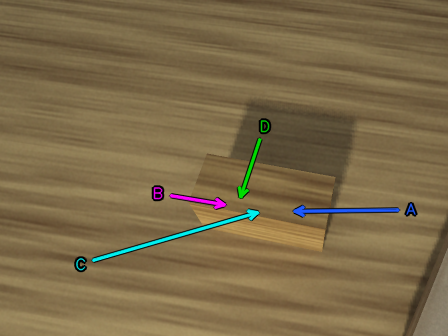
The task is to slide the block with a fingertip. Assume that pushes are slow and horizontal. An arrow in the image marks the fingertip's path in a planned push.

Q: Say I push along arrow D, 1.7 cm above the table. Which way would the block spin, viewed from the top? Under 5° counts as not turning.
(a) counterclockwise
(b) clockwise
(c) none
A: a
